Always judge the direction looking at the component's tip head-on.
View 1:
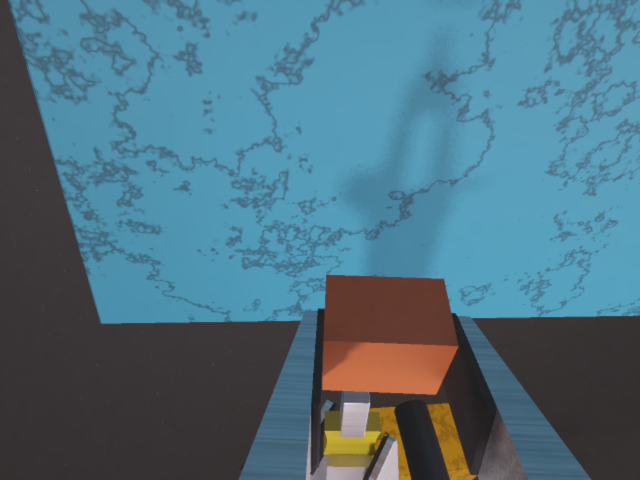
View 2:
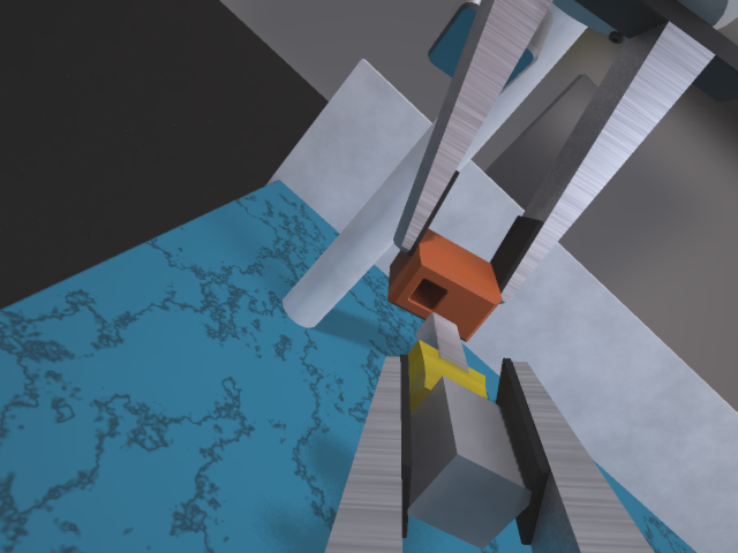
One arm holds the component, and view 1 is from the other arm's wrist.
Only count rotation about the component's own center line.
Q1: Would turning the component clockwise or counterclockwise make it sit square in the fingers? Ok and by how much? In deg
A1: Clockwise, 30.5 degrees

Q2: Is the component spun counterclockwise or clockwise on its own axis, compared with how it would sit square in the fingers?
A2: Counterclockwise
